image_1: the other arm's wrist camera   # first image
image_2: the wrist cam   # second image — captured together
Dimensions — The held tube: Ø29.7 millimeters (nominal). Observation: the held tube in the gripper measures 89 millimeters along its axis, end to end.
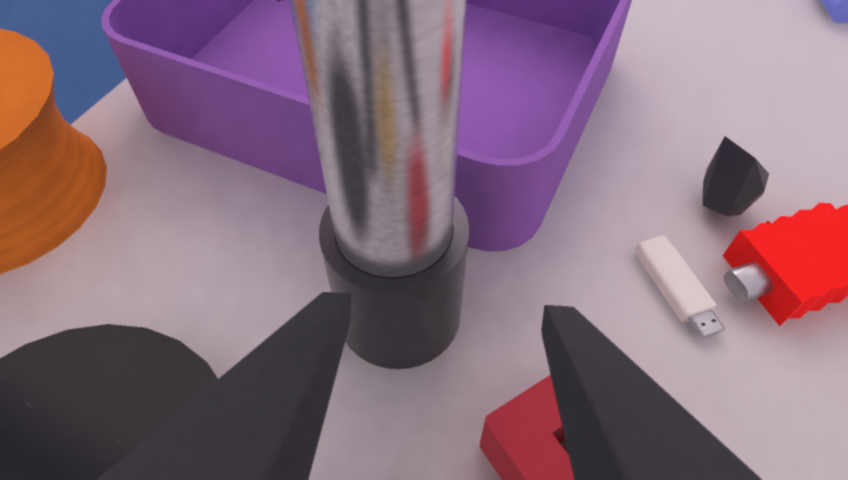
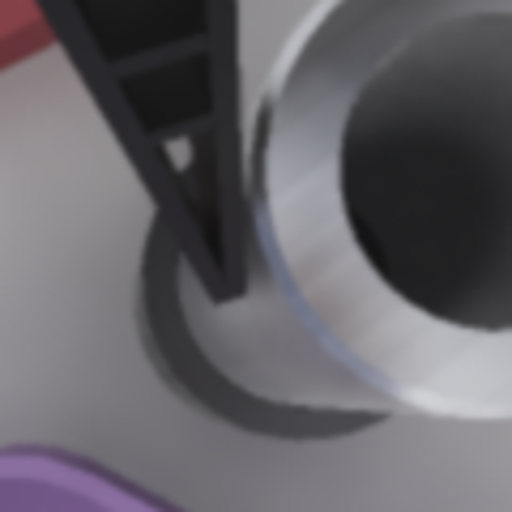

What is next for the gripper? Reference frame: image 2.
It's lined up and straight, so slide it straight in.
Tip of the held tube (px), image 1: [393, 227]
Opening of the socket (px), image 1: [393, 228]
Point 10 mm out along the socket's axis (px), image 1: [392, 202]
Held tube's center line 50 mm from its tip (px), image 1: [383, 65]
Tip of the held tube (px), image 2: [305, 277]
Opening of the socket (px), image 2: [305, 276]
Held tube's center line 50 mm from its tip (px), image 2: [382, 235]
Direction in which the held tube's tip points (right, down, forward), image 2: [-0.07, 0.03, 1.00]
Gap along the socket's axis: 0.2 mm
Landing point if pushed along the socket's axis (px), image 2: [305, 277]
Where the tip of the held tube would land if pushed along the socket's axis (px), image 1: [393, 227]
